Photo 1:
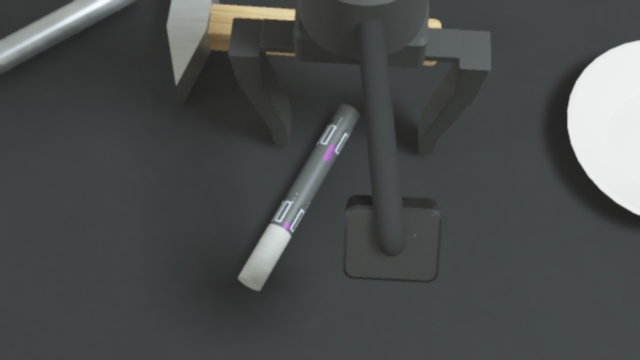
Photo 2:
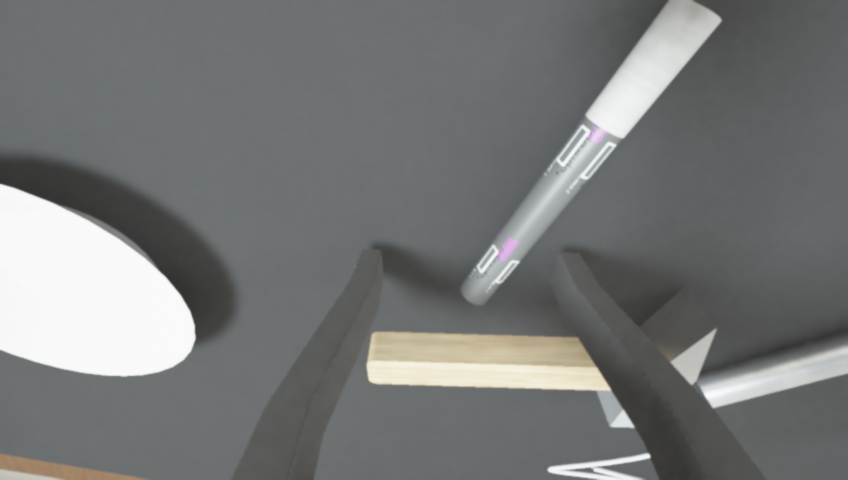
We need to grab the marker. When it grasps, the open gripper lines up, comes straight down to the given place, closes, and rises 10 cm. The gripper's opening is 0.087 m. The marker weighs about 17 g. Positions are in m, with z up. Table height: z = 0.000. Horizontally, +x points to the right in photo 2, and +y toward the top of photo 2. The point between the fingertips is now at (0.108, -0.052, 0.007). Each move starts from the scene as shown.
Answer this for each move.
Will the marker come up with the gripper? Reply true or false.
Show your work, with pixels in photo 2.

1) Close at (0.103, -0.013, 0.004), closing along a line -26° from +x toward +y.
Open fingertips: (371, 154) and (542, 231)
Their height above the table: 0.004 m
Way in: clear.
The fingers overlap it by 0.012 m from their tips.
Width at the pads: 0.022 m
Once gripped, the pads press on it head-on.
Weight: about 17 g
Center of mass: (555, 188), 0.023 m horizontally from the middle of where it's gripped
The pads can hold that.
Answer: true

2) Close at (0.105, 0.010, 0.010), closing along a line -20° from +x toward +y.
Open fingertips: (363, 113) and (568, 189)
Their height above the table: 0.010 m
Way in: a finger hits the marker at (586, 175).
Answer: false
